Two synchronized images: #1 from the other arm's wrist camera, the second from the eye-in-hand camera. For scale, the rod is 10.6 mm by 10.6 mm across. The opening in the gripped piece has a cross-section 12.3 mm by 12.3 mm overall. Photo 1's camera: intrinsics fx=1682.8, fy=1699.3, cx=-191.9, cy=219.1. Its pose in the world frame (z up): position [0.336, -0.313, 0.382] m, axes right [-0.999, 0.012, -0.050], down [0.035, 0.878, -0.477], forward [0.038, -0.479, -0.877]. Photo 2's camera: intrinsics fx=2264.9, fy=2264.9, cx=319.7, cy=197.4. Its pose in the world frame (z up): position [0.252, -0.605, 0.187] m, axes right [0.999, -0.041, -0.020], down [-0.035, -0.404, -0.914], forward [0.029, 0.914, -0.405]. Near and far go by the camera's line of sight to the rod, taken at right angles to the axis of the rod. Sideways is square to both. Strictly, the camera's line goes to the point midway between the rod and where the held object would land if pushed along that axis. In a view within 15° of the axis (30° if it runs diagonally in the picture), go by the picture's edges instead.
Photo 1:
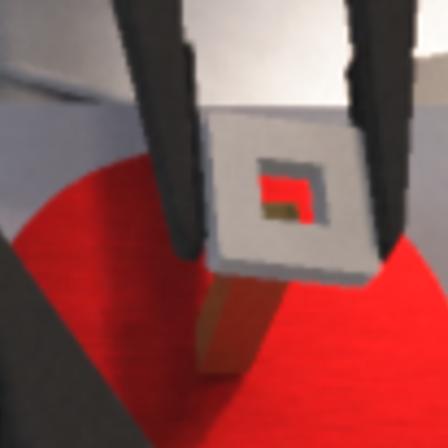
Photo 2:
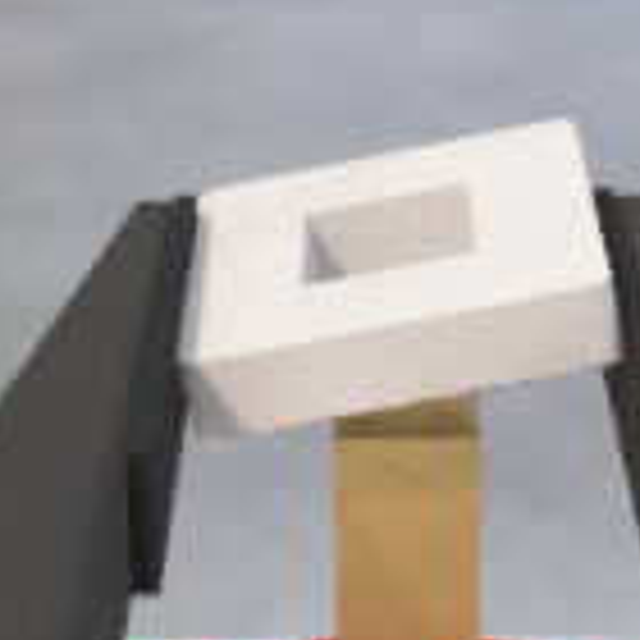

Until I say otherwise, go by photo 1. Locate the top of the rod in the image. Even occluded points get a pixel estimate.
(273, 222)

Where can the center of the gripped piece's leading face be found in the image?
(279, 207)

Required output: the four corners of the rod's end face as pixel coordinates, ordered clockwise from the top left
(250, 204), (292, 204), (296, 241), (253, 240)

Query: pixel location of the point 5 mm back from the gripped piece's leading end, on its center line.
(290, 194)

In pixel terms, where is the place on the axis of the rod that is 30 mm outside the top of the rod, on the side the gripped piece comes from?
(307, 136)

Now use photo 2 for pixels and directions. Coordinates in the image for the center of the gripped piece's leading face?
(405, 308)

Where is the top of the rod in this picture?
(405, 383)

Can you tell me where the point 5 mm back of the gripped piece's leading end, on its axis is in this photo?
(390, 247)

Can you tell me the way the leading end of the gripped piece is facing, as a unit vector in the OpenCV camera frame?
[0.22, 0.90, 0.38]

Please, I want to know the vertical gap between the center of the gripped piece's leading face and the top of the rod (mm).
6 mm

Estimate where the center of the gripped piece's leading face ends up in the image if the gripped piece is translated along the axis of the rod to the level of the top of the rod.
(405, 382)

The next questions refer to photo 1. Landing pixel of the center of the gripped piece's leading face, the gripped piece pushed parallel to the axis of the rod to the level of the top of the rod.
(273, 223)

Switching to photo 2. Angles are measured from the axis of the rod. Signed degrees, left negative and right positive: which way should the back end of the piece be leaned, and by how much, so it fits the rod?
+12°

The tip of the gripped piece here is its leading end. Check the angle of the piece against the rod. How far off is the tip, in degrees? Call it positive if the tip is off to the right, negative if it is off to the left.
+12°

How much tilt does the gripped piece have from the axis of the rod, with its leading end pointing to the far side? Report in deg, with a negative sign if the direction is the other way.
0

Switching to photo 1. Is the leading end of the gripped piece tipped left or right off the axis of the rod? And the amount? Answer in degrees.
left, 11 degrees

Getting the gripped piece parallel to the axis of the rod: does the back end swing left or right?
left
